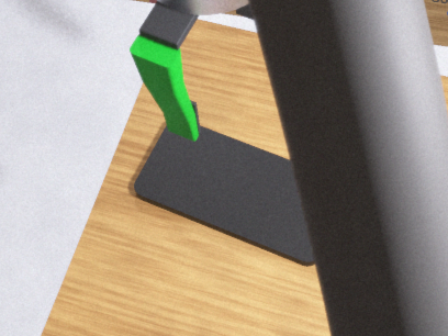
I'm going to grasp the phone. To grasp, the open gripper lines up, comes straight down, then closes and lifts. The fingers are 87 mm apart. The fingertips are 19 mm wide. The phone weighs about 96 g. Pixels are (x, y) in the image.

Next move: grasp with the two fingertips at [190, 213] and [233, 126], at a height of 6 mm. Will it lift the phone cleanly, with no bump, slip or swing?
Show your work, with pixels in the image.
Way in: a finger hits the phone at [179, 208].
Answer: No.
